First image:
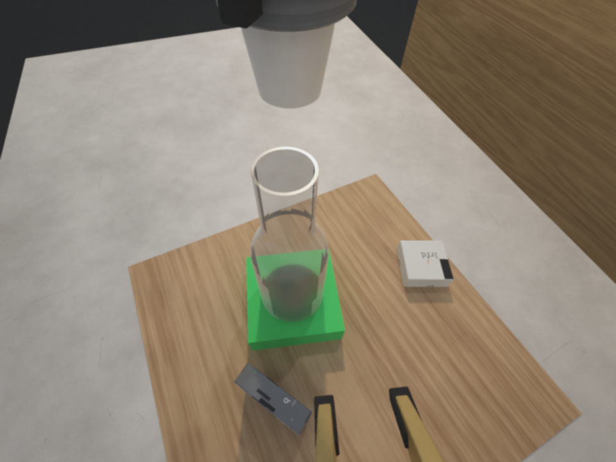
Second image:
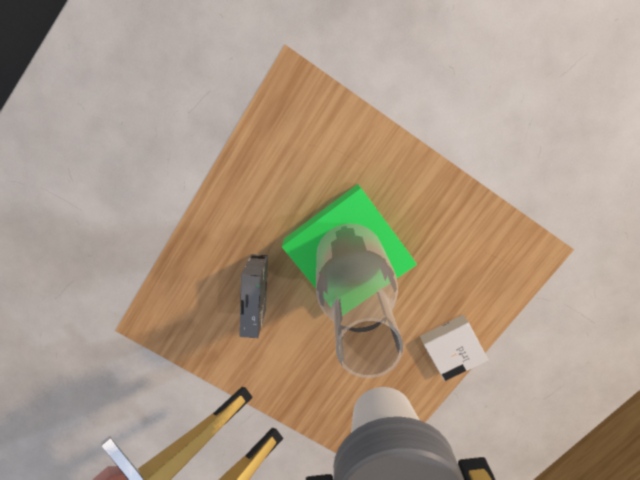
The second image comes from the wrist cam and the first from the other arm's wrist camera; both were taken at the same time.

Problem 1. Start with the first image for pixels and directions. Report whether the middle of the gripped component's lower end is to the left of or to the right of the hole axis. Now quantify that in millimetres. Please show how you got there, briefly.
Tip at (290, 89), hole at (284, 169)
Gap along the axis ≈ 43.1 mm
Pushed straight in, it lands at (292, 172)
Its miss has a component of 7.9 px right
Scale that way ≈ 2.03 px/mm
Offset = 7.9 / 2.03 = 3.9 mm
Answer: 3.9 mm right
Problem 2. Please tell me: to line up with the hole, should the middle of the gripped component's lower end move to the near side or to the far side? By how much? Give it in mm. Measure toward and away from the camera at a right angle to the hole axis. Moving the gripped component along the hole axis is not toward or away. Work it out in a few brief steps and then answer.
The first image: tip at (290, 89), hole at (284, 169)
The second image: tip at (382, 412), hole at (369, 348)
Let g be the gap along the axis, d the offset away from the first image's camera, and s the offset to the right in the first image
s ≈ 3.9 mm
In the first image it looks 29.4 mm out along the axis: 0.71 g + 0.7 d - 0.01 s = 29.4
In the second image it looks -0.3 mm across the axis (right is positive): 0.93 d + 0.36 s = -0.3
Solving: g = 43.3 mm, d = -1.8 mm
Answer: 1.8 mm to the far side
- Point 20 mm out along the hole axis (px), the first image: (282, 136)
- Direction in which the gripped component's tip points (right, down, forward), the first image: [-0.02, 0.56, 0.83]
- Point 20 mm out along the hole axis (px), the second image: (374, 371)
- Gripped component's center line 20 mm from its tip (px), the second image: (389, 448)
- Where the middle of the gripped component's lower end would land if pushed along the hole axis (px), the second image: (370, 356)
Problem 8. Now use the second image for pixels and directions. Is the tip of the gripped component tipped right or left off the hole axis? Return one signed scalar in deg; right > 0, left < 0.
0
